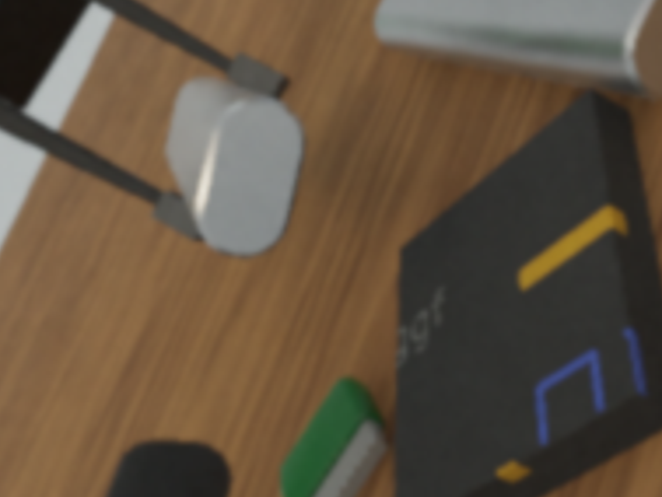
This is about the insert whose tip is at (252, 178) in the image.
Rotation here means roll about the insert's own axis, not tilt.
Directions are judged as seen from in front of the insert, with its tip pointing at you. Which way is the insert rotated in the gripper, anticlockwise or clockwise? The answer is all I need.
anticlockwise
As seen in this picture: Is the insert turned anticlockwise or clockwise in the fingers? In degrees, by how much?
anticlockwise, 15.5 degrees
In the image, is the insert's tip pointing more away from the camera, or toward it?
toward
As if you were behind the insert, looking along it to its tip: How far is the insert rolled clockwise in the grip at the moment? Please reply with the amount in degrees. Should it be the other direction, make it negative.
15.5
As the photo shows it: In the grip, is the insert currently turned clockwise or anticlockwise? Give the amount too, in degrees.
anticlockwise, 15.5 degrees
